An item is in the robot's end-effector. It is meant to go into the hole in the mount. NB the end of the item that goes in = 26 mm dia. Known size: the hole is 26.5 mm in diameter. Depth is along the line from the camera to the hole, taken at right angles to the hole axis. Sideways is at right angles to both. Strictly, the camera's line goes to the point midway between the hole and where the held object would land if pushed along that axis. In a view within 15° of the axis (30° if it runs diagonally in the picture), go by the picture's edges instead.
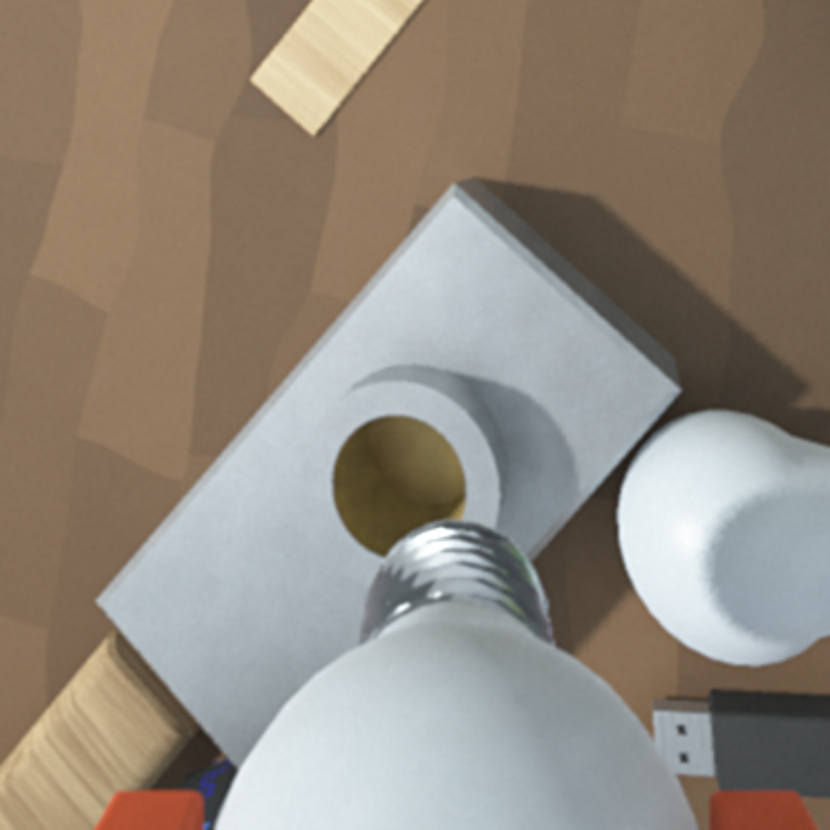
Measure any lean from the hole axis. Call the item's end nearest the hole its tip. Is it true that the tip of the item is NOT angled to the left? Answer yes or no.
no
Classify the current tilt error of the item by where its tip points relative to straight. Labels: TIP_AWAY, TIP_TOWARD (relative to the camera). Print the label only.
TIP_AWAY
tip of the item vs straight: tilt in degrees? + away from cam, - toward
+6°
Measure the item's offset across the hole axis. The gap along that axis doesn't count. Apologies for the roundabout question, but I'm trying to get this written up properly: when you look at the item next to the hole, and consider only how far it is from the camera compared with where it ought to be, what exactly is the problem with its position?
It's too close to the camera
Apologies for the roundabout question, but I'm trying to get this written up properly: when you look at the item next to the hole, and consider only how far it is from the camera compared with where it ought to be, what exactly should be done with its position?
Move it farther from the camera
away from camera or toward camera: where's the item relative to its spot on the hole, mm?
toward camera, 8.5 mm
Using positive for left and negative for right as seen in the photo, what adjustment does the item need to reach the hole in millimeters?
+16.9 mm
